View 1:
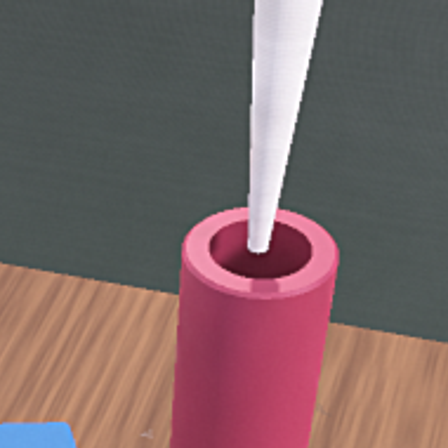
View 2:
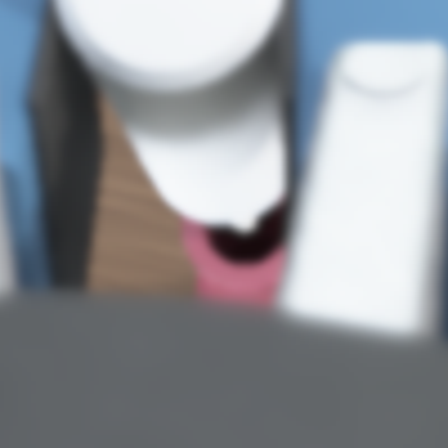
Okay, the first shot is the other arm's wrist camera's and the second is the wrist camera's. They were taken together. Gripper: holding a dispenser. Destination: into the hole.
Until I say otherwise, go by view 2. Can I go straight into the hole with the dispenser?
Yes. It's lined up and straight, so slide it straight in.
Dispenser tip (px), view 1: (257, 247)
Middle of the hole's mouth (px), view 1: (260, 248)
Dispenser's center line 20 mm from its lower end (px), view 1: (280, 59)
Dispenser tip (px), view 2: (245, 221)
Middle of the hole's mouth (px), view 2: (245, 224)
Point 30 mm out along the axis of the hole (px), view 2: (233, 185)
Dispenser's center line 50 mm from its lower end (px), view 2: (223, 154)
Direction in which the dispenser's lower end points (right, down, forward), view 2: [0.03, 0.19, 0.98]
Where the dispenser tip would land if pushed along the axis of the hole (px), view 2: (245, 221)
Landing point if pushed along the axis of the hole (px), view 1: (257, 248)
